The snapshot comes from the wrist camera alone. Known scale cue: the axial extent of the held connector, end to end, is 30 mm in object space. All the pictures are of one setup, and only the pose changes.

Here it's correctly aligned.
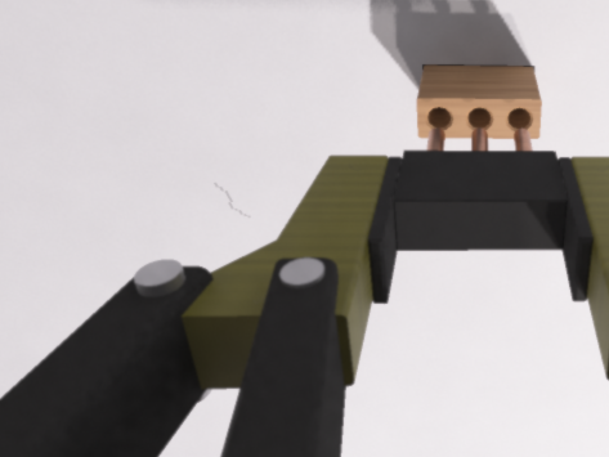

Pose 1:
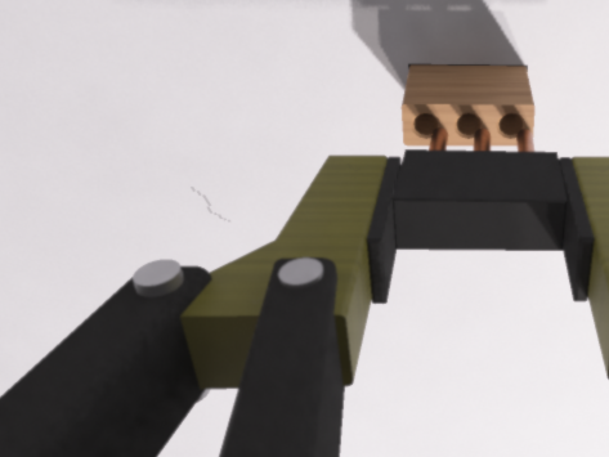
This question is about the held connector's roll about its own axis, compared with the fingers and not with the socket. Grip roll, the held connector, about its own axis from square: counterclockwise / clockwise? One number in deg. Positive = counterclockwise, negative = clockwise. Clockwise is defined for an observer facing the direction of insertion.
0

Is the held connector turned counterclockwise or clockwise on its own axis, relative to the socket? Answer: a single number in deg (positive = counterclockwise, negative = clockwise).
0

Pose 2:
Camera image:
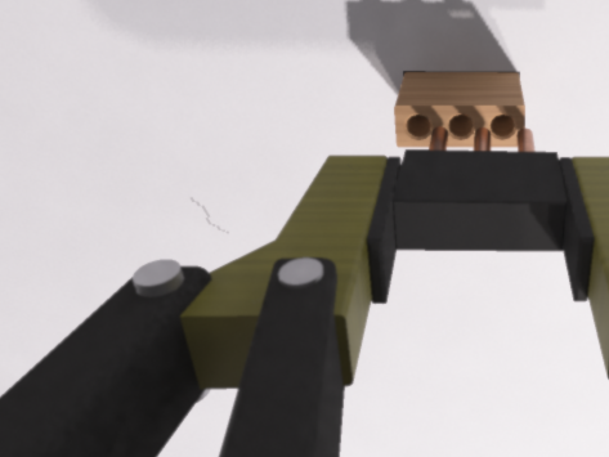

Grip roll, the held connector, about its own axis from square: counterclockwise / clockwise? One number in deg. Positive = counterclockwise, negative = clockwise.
0

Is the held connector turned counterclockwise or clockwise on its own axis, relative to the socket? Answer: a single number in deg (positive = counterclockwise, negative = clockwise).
-1

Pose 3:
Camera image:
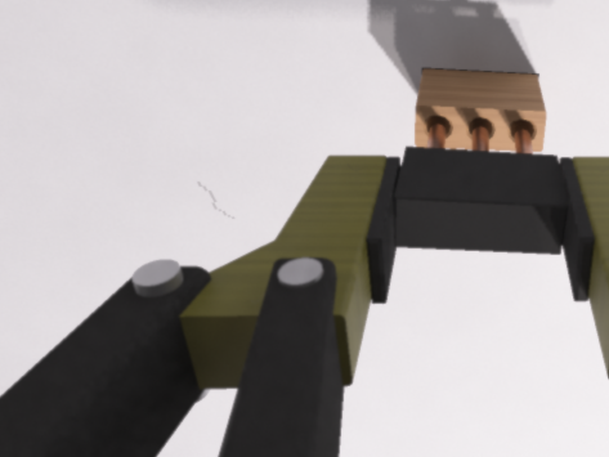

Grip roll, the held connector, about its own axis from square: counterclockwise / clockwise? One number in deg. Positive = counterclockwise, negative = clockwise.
-3

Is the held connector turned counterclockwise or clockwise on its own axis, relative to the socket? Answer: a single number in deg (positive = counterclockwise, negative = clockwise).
-1
